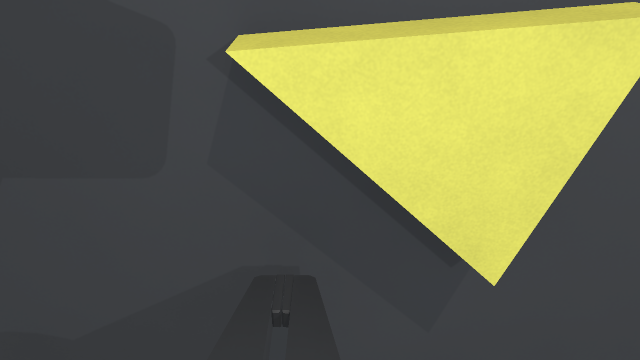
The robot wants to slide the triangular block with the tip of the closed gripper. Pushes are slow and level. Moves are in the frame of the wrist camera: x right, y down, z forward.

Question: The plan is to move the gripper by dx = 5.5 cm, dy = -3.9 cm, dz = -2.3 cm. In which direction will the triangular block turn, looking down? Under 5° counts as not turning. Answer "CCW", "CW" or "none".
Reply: CCW

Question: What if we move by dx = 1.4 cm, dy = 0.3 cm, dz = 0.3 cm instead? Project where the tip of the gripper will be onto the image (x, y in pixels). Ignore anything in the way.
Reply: (336, 289)
